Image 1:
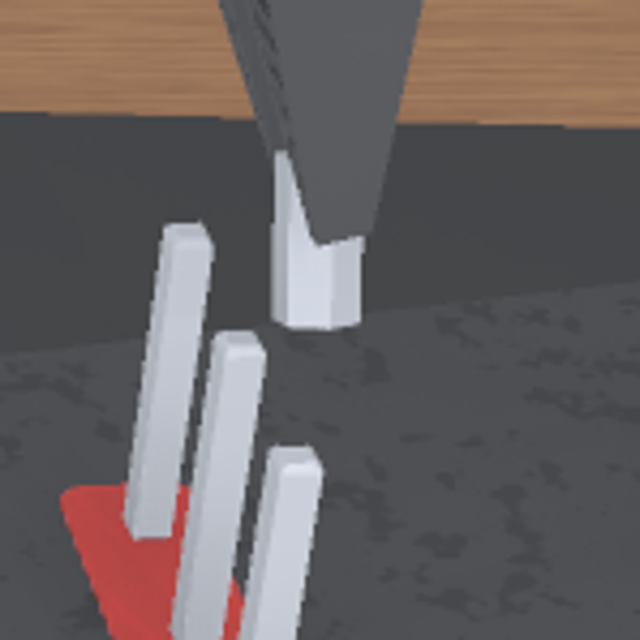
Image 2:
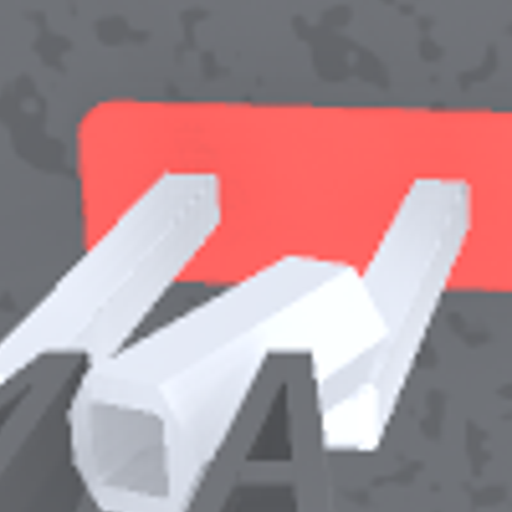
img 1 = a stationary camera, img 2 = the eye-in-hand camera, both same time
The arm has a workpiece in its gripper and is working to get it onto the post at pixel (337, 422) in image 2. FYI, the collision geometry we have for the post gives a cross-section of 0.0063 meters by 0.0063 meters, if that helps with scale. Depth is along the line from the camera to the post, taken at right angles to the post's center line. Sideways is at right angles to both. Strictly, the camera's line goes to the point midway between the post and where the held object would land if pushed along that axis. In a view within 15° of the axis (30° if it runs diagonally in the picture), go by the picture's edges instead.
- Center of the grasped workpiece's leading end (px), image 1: (315, 321)
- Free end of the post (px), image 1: (241, 338)
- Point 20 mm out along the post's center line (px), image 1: (259, 220)
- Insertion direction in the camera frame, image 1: [-0.08, 0.85, 0.52]
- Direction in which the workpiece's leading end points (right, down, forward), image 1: [0.00, 0.98, 0.18]
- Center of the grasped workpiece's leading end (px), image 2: (327, 320)
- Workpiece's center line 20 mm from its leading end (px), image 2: (170, 422)
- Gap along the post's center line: 2 mm
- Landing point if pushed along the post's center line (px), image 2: (333, 308)
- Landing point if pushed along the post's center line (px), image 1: (313, 335)

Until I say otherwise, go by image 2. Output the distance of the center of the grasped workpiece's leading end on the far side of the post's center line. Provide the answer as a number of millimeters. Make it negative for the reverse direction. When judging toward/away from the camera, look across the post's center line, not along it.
-10

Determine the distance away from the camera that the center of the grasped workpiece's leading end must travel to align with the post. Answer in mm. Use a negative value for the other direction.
+10

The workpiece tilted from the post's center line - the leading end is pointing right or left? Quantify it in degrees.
Right, 19.4°

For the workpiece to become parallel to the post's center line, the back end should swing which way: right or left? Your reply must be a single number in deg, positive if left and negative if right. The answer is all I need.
-19.4

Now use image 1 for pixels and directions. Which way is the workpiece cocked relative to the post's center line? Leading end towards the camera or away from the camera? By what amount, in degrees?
Towards, 20.5°

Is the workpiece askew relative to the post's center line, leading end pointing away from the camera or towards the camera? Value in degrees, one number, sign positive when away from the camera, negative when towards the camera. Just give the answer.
-20.5
